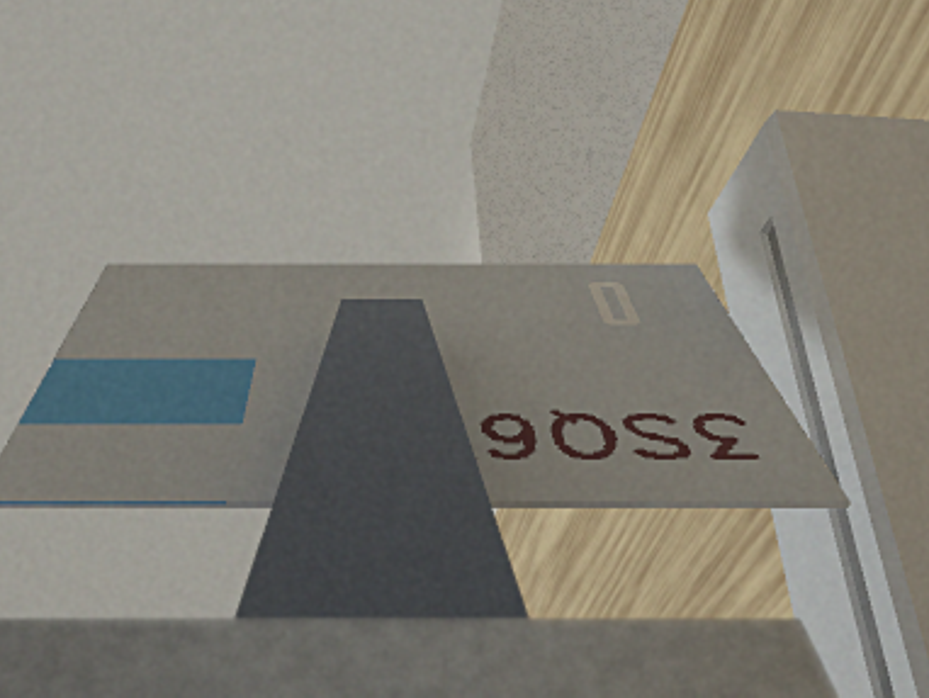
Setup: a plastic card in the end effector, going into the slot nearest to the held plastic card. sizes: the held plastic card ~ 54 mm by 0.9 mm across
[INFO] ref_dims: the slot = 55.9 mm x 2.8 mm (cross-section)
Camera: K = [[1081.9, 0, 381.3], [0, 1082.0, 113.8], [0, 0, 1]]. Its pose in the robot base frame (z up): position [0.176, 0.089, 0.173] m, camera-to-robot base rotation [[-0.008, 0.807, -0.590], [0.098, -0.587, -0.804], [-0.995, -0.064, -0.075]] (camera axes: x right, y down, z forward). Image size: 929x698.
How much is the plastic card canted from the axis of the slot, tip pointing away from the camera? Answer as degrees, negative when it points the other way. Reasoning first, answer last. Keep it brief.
If it were straight, the plastic card would be seen about 66° from end-on
It's seen about 71° from end-on
Its back end leans 71 - 66 = 5° away from the camera, so its tip points toward the camera
Answer: -5

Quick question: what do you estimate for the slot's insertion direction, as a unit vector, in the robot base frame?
[0.00, 0.00, -1.00]

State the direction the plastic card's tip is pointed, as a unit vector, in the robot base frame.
[-0.01, 0.10, -1.00]

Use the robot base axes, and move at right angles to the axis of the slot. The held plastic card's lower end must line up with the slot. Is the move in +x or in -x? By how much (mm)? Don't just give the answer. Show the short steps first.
Move down in the image ≈ 7.6 mm, along [0.92, -0.38, 0.00]
Move away from the camera ≈ -3.5 mm, along [-0.38, -0.92, 0.00]
x: 7.6 × 0.92 + -3.5 × -0.38 = 8.3 mm
Answer: 8.3 mm +x

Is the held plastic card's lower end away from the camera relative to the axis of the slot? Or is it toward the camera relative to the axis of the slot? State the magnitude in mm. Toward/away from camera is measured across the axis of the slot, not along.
3.5 mm away

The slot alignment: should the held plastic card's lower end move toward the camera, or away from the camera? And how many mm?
3.5 mm toward

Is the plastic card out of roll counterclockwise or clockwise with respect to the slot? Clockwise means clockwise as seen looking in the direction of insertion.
Counterclockwise

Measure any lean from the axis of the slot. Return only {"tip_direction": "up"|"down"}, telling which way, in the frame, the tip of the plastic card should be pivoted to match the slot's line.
{"tip_direction": "down"}

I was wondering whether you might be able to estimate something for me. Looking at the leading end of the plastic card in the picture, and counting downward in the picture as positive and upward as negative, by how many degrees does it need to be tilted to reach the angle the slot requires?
+3°
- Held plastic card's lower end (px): (758, 362)
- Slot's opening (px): (817, 431)
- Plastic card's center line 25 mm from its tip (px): (553, 362)
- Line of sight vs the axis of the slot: 64°
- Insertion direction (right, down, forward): [1.00, 0.06, 0.07]
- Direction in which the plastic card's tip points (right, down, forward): [1.00, 0.00, 0.00]
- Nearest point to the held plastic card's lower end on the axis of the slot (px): (774, 429)
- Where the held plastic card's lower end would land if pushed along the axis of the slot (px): (800, 364)
